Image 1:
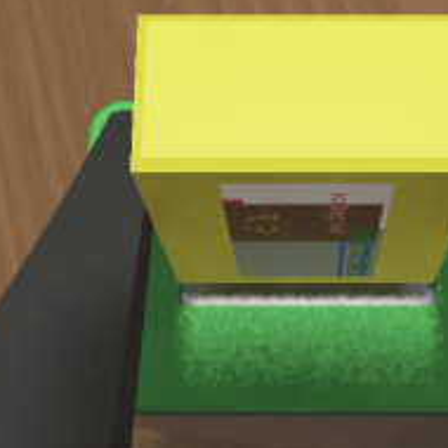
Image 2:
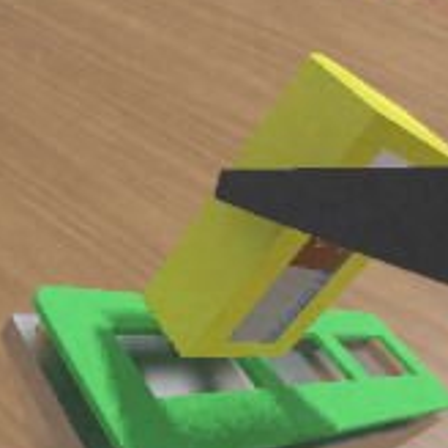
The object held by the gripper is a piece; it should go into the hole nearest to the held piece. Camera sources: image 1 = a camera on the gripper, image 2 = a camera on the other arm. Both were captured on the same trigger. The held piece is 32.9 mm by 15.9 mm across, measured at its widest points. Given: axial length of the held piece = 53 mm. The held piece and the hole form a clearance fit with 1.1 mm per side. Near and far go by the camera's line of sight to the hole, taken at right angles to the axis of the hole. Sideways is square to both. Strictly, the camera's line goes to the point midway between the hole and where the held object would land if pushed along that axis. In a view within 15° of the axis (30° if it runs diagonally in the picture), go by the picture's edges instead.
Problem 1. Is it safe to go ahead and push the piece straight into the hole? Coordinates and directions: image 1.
Yes. It's lined up and straight, so guide it straight in.

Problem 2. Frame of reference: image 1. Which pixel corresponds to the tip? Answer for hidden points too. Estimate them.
(305, 225)

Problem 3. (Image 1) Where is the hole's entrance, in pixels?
(308, 240)

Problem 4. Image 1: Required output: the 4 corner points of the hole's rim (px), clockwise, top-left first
(183, 177), (433, 177), (437, 305), (178, 305)

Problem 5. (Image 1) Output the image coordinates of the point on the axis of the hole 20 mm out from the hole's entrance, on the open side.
(308, 201)

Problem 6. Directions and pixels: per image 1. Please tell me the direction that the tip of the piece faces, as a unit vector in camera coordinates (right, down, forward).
[0.00, 0.35, 0.94]

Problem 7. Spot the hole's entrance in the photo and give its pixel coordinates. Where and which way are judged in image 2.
(193, 359)

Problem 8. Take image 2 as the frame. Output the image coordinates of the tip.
(214, 331)

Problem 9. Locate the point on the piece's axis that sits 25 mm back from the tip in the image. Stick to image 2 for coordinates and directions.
(290, 236)

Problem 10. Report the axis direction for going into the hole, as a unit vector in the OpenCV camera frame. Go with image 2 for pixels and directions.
[-0.53, 0.71, 0.46]

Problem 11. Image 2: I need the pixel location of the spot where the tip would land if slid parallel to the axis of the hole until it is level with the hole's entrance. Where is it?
(192, 359)

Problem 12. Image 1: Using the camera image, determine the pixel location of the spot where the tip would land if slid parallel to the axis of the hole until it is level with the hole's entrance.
(305, 240)

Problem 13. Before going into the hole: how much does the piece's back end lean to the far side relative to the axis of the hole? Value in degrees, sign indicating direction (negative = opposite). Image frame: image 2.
-0.1
